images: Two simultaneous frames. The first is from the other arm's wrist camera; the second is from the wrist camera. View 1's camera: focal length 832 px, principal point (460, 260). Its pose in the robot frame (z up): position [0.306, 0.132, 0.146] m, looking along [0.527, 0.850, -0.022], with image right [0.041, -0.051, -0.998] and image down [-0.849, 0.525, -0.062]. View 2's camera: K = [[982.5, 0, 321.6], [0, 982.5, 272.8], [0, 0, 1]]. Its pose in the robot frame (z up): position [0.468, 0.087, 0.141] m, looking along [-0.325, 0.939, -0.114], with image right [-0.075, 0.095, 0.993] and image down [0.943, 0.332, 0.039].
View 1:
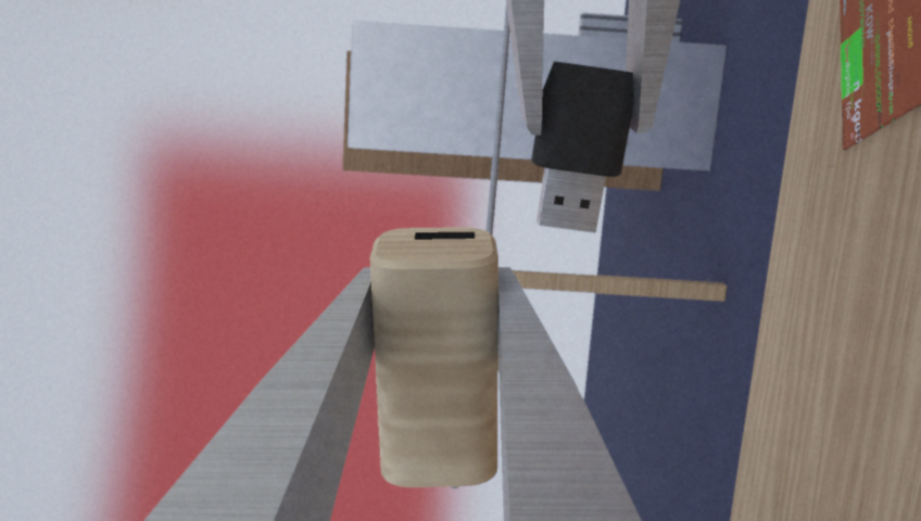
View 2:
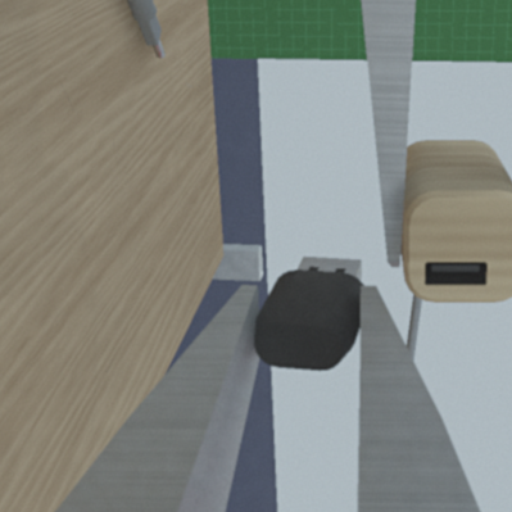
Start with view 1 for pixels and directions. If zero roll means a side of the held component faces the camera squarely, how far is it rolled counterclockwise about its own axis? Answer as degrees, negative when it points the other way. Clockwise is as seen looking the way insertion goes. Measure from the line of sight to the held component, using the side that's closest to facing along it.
10
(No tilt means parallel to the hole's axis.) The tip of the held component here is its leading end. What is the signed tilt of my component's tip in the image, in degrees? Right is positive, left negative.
-8°
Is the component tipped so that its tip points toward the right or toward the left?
Its tip points toward the left.
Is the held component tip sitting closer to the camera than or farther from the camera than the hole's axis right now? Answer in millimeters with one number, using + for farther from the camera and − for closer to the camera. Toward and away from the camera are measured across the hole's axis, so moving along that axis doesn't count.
-0.4
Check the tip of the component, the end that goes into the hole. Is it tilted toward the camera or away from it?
Toward the camera
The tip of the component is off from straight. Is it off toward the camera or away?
toward
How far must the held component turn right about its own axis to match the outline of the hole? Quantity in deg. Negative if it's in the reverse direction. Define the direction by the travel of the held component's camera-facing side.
0
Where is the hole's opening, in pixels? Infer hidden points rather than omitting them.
(444, 235)
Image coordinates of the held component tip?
(565, 227)
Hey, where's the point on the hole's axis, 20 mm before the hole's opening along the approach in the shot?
(442, 140)
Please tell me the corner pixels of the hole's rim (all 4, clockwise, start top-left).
(415, 232), (474, 231), (475, 238), (414, 239)
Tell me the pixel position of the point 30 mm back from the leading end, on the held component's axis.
(590, 79)
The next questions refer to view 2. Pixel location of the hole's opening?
(455, 273)
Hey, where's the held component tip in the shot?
(332, 267)
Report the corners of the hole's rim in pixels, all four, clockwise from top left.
(424, 261), (487, 261), (486, 285), (424, 285)
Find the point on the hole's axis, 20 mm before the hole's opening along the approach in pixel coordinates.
(465, 310)
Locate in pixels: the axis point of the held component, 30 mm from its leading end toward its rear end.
(301, 340)
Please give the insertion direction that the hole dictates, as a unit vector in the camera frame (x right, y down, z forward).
[0.04, -0.33, 0.94]
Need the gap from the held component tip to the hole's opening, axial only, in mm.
1.9 mm
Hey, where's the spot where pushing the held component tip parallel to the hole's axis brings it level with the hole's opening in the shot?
(332, 264)
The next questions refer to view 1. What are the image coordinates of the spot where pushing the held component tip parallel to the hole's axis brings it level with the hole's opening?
(565, 236)
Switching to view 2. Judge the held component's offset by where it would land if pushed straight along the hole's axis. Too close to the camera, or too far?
Too close.
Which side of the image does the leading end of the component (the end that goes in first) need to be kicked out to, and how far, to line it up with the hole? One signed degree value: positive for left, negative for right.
9°
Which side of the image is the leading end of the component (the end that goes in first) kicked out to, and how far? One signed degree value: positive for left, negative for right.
-9°
